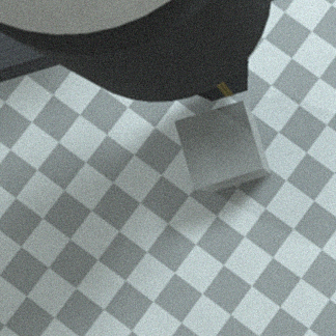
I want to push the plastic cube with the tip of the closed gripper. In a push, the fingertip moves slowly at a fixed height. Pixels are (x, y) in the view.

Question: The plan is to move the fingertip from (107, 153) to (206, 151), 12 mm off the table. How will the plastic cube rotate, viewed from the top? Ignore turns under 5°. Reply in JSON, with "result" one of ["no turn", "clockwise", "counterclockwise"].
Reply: {"result": "no turn"}
